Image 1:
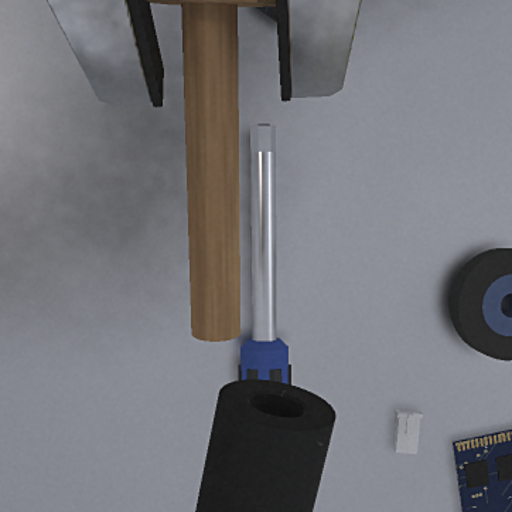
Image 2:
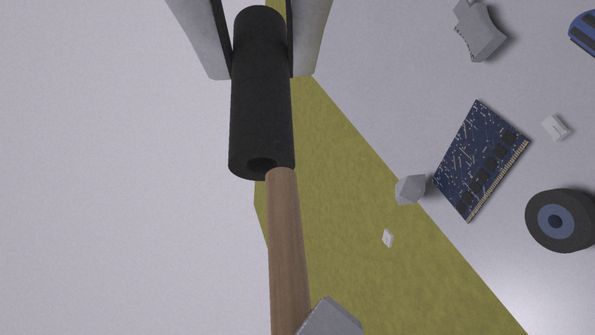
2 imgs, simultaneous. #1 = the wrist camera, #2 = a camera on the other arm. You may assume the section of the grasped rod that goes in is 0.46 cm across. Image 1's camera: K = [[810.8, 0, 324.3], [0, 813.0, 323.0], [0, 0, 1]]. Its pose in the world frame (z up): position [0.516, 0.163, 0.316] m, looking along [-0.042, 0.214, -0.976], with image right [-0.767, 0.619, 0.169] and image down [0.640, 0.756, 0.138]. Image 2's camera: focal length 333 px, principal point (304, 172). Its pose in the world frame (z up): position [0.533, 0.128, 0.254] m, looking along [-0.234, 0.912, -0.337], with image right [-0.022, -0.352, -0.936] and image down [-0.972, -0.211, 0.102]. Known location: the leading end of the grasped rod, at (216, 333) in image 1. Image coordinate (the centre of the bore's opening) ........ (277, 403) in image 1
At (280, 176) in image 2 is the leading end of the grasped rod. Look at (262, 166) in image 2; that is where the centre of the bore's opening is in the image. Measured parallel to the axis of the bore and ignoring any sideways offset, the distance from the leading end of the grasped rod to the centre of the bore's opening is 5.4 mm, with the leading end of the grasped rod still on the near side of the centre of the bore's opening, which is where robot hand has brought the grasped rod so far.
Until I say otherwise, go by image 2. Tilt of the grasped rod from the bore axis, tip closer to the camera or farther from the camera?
farther
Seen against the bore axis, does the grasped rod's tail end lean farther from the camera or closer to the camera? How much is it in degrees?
11.4° closer
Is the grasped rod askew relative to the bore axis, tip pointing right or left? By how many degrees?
1.1° left
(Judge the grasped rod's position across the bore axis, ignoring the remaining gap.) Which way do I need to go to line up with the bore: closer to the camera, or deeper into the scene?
Deeper into the scene.
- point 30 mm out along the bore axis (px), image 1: (349, 79)
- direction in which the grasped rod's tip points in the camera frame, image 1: [-0.02, 0.94, 0.33]
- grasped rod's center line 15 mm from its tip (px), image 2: (288, 277)
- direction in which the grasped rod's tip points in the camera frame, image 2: [-0.10, -0.78, 0.62]
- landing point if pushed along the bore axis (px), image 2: (279, 145)
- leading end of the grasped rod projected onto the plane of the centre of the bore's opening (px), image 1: (206, 385)
